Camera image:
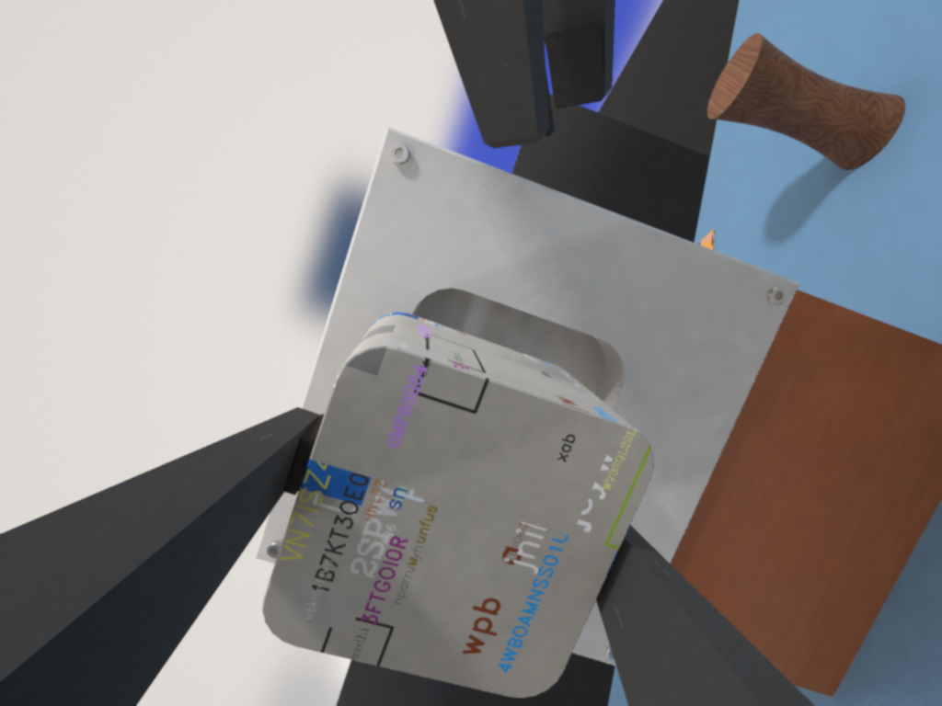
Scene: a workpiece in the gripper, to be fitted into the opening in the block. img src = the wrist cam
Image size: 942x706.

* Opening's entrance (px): (493, 418)
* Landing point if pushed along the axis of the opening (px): (448, 422)
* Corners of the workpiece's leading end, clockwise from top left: (378, 302), (584, 374), (507, 558), (310, 503)
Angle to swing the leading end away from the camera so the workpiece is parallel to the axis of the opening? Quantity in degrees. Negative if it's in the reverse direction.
2
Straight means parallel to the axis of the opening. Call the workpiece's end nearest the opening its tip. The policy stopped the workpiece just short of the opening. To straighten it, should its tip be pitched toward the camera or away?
Its tip should be pitched away from the camera.
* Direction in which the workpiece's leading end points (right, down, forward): [-0.09, -0.20, 0.98]
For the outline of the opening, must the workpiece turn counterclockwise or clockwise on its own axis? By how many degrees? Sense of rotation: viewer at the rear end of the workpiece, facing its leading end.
Counterclockwise, 1°
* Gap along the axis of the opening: 13.5 mm
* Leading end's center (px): (447, 439)
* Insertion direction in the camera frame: [-0.02, -0.18, 0.98]
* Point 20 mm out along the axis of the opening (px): (499, 443)
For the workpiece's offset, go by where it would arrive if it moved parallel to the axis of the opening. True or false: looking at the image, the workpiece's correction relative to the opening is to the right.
True
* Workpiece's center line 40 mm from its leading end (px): (457, 522)
